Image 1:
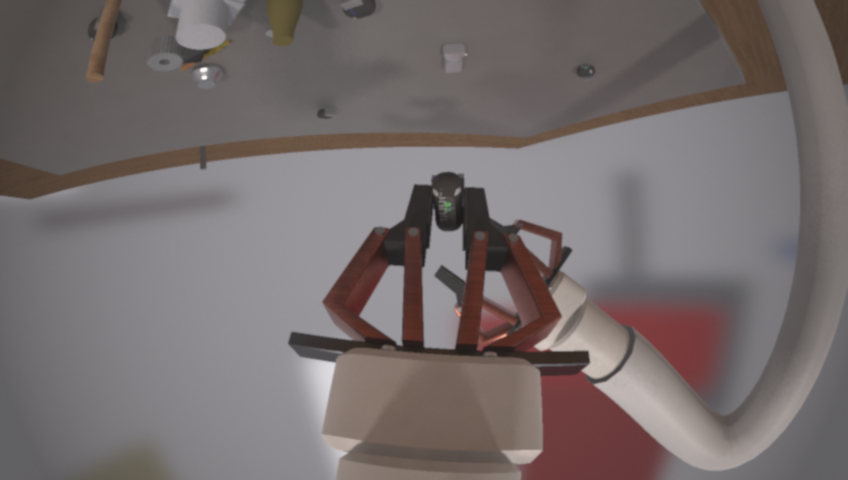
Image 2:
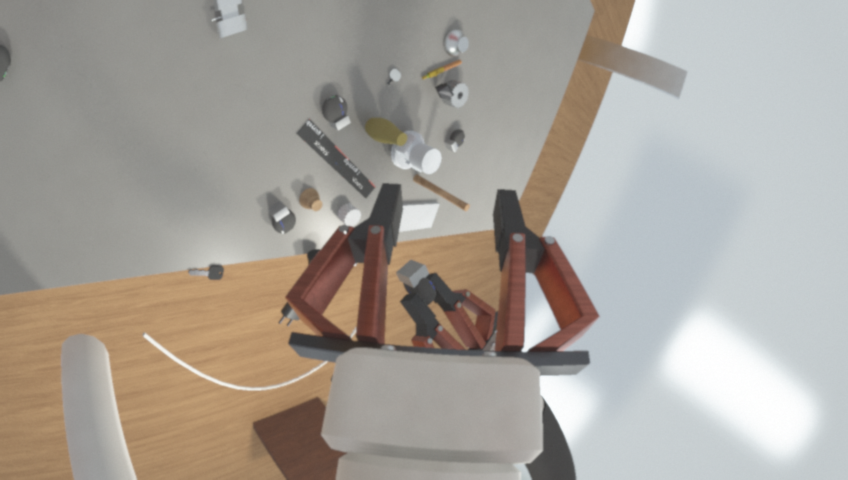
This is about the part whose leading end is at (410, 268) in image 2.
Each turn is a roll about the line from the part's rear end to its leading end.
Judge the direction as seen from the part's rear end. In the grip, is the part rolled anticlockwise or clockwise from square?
anticlockwise

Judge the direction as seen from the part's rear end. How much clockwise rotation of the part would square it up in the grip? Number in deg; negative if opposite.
6

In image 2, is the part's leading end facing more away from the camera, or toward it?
toward

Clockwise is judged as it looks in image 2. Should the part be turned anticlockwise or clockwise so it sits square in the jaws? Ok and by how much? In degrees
6° anticlockwise
